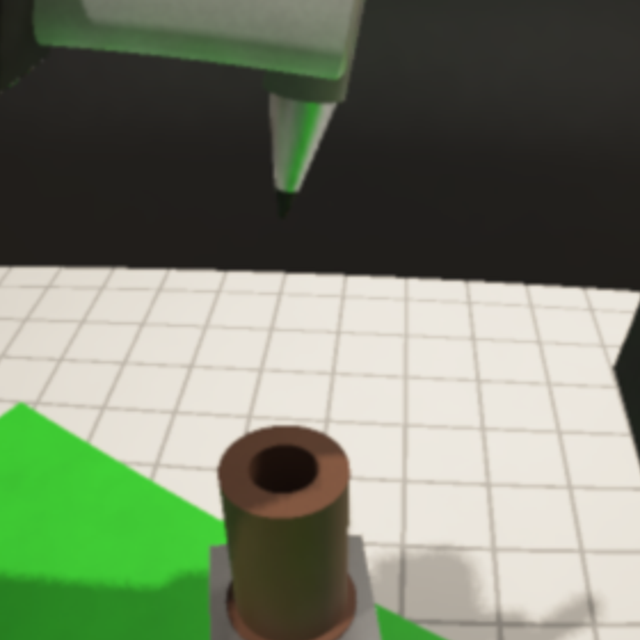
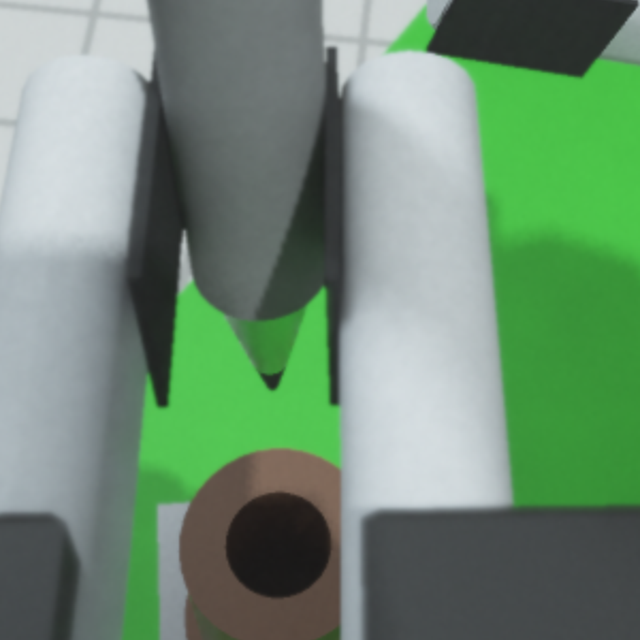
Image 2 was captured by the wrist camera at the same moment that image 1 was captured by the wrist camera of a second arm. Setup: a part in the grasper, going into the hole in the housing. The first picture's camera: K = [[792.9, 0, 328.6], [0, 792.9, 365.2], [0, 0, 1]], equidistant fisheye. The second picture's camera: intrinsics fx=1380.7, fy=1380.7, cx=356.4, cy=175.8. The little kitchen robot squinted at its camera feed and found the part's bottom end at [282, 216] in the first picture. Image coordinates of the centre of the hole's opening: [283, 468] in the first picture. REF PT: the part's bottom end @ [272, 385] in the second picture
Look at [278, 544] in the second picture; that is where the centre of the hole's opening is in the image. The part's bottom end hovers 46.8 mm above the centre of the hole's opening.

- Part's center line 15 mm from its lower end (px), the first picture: [300, 111]
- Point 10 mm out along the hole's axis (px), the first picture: [281, 424]
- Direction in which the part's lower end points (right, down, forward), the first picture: [-0.18, 0.81, 0.56]
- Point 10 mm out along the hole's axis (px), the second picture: [277, 520]
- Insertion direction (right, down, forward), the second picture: [-0.04, 0.49, 0.87]
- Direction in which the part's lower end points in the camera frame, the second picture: [0.00, 0.64, 0.77]
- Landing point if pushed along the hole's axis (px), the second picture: [279, 531]
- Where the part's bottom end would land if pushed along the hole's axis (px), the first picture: [292, 468]
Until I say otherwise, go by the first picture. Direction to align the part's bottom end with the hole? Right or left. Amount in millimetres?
Left, 1.5 mm
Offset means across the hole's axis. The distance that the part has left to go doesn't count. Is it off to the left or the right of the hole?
right
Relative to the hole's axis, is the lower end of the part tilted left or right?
Left
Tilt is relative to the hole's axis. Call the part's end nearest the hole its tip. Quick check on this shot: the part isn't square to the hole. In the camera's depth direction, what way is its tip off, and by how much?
Toward the camera, 2°
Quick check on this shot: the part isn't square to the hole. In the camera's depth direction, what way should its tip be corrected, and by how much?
Away from the camera, 2°
